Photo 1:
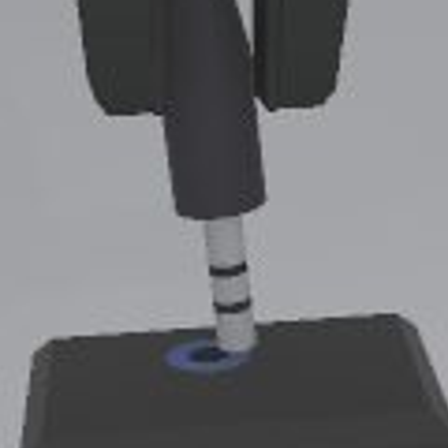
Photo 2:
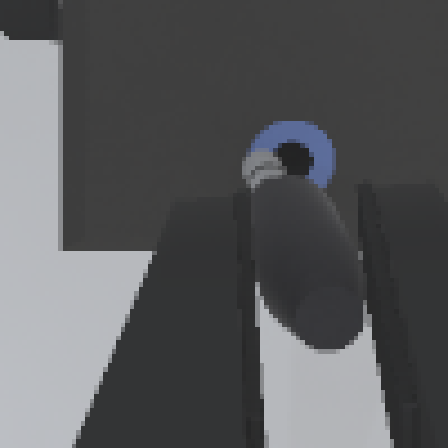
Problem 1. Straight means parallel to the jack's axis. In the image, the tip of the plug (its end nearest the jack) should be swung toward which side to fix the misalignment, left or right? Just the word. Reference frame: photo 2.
right
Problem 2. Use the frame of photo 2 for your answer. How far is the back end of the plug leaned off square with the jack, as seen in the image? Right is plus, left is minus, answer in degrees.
4°
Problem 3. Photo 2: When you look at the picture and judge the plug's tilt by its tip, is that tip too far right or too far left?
The tip is too far left.
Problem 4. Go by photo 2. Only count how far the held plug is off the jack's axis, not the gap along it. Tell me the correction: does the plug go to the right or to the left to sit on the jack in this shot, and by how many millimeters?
To the right, 2.8 millimeters
